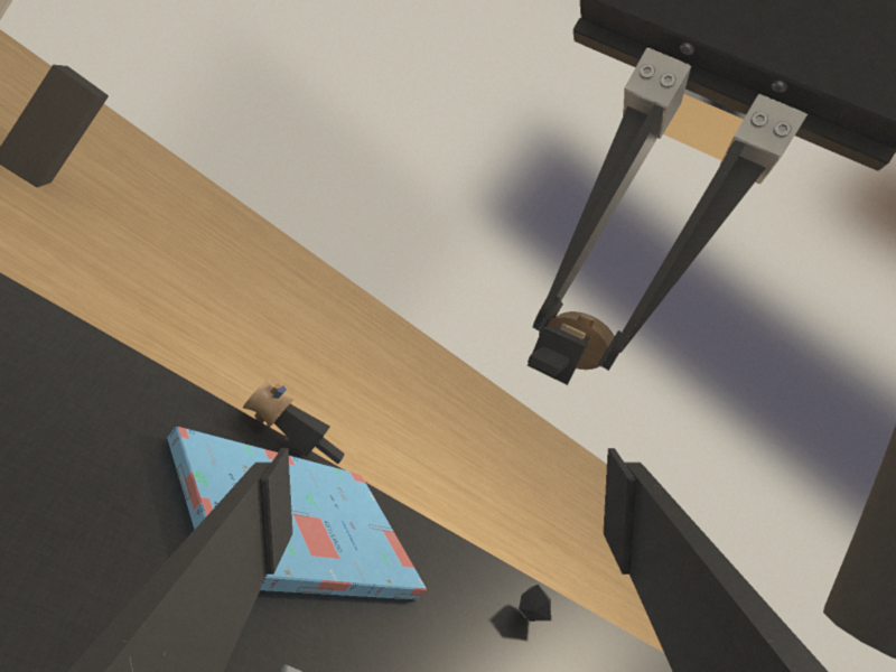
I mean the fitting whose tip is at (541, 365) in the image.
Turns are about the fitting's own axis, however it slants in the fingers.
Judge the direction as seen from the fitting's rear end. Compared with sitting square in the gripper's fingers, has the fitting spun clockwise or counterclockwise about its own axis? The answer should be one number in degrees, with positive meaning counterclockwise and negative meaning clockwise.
-6
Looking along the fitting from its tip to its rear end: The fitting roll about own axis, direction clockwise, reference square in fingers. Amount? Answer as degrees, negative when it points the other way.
-6
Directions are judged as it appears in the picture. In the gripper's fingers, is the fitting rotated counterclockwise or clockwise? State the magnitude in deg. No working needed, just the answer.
Counterclockwise, 6°
